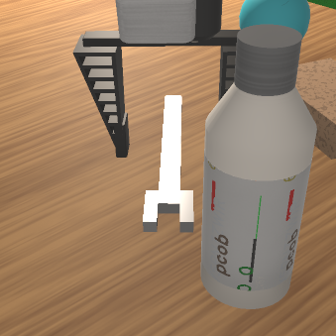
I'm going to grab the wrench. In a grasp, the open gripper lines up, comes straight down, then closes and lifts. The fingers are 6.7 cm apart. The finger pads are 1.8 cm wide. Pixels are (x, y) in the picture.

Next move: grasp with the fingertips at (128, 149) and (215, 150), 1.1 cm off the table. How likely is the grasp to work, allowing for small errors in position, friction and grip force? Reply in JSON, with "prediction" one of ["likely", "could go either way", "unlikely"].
{"prediction": "unlikely"}
